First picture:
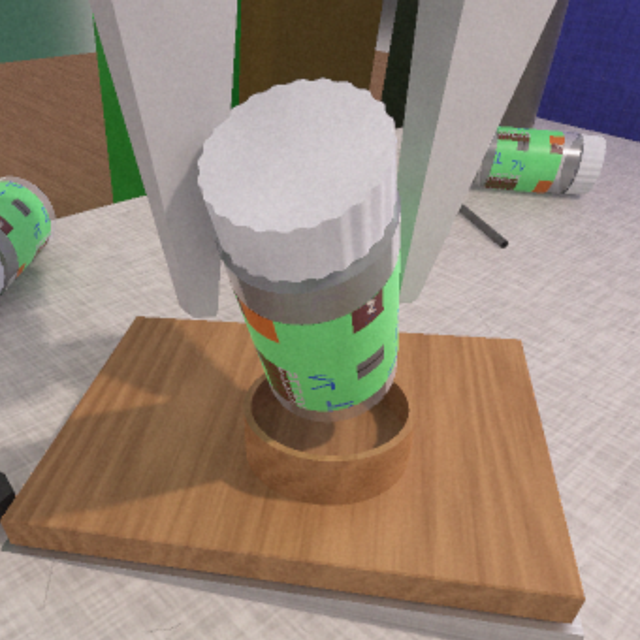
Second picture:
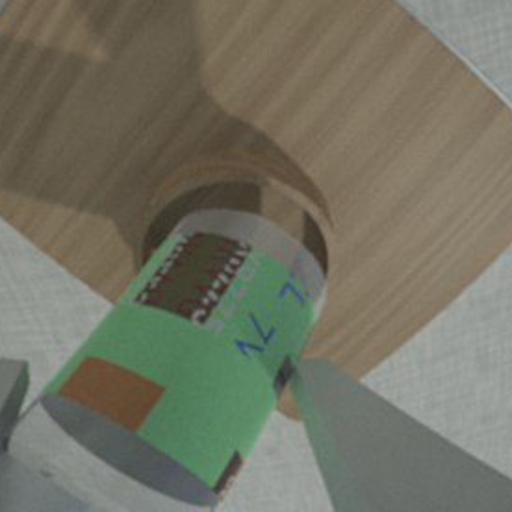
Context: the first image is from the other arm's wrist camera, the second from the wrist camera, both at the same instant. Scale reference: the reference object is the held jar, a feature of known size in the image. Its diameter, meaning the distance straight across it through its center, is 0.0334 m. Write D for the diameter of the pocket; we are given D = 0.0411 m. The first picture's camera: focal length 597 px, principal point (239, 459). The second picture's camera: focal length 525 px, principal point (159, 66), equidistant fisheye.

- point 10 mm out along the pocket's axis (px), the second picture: (230, 292)
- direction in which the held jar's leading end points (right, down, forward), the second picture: [0.52, -0.45, 0.73]
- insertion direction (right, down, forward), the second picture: [0.20, -0.18, 0.96]
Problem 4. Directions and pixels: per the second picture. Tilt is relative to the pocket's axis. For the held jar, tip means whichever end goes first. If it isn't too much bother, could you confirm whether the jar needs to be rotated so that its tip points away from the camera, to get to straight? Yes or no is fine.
Yes
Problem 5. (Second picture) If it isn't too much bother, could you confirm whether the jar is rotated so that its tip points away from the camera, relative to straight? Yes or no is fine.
No
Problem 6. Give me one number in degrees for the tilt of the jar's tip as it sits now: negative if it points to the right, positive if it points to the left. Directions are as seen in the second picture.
-20°
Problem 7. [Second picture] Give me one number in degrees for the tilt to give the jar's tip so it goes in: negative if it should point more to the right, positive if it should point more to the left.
+20°
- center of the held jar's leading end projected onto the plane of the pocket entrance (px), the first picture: (330, 389)
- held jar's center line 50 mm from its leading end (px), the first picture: (307, 235)
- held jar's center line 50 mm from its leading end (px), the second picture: (109, 476)
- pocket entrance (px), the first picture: (328, 403)
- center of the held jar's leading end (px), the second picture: (250, 264)
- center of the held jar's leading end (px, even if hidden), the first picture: (331, 367)
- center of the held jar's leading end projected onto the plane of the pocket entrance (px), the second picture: (252, 247)
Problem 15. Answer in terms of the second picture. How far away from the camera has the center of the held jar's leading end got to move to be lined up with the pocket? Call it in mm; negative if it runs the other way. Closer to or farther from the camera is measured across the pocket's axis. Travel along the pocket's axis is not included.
+5.4
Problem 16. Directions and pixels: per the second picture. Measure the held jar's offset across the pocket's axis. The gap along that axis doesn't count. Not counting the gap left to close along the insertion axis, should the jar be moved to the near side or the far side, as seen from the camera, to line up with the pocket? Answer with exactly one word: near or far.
far
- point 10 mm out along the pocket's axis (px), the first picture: (330, 371)
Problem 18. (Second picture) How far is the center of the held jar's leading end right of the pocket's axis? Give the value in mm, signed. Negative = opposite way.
+3.4
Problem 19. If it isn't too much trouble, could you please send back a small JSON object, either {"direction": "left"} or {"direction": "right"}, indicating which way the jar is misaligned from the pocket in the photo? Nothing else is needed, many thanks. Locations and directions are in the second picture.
{"direction": "right"}
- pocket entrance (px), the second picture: (234, 267)
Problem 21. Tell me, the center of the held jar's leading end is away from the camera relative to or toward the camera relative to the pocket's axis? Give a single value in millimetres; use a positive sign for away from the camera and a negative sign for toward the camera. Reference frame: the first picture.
+6.4
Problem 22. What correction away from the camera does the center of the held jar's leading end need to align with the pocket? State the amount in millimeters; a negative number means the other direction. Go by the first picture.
-6.4
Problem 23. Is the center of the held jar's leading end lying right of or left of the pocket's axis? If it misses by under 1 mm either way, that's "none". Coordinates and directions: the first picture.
none
